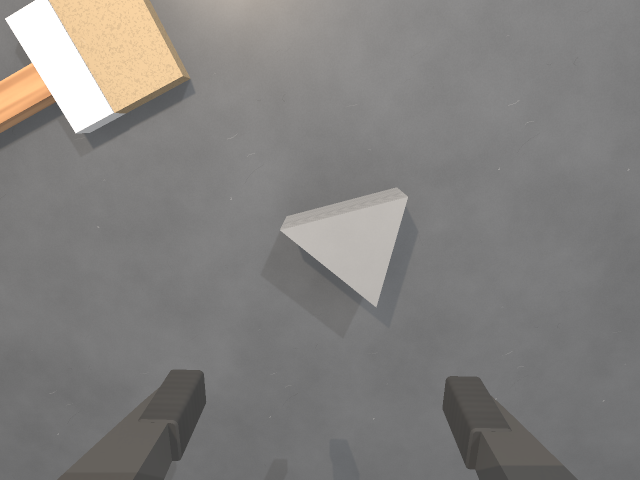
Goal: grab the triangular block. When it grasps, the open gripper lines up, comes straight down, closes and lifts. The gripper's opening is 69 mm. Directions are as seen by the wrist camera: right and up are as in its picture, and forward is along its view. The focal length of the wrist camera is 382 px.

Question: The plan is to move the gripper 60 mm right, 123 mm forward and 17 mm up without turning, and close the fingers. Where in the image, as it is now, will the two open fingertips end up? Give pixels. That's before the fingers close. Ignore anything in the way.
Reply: [362, 282] and [475, 284]

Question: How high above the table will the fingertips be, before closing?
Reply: 17 mm

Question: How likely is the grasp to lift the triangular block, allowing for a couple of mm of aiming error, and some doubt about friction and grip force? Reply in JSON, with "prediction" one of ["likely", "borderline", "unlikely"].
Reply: {"prediction": "unlikely"}

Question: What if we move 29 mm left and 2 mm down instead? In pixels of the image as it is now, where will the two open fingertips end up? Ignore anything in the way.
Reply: [106, 392] and [343, 398]
